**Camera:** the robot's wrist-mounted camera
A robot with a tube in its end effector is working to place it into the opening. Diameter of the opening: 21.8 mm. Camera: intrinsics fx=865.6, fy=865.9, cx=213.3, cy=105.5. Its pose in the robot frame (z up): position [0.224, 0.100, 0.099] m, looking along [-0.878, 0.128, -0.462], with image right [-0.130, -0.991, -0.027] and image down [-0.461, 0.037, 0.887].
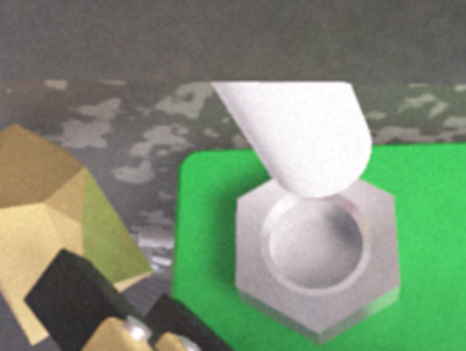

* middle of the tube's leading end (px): (317, 148)
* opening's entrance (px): (315, 240)
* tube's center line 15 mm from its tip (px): (294, 105)
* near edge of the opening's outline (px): (319, 286)
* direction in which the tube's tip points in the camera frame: [0.34, 0.51, 0.79]
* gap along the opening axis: 55.0 mm
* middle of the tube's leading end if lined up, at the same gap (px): (307, 139)
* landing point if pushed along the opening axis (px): (323, 247)
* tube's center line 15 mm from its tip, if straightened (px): (314, 109)
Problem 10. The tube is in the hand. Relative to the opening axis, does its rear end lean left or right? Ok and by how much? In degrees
12° left
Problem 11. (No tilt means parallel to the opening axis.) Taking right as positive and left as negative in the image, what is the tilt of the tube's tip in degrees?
12°
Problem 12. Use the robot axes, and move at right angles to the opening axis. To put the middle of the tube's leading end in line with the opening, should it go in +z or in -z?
-z
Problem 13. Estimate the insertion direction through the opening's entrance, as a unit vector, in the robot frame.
[-1.00, 0.00, 0.00]
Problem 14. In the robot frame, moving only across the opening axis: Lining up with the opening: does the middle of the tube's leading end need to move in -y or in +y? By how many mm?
1.7 mm +y
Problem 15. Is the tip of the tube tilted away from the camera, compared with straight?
No
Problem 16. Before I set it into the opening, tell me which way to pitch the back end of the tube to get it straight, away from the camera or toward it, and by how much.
Toward the camera by 5°
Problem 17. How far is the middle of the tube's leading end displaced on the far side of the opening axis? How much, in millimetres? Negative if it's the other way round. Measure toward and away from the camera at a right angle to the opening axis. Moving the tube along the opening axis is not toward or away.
-1.9
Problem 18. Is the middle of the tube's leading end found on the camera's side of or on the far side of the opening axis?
camera's side
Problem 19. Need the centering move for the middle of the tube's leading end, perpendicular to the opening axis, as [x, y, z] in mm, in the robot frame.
[0.0, 1.7, -1.8]
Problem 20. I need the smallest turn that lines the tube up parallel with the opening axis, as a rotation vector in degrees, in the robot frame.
[0, -4, -12]
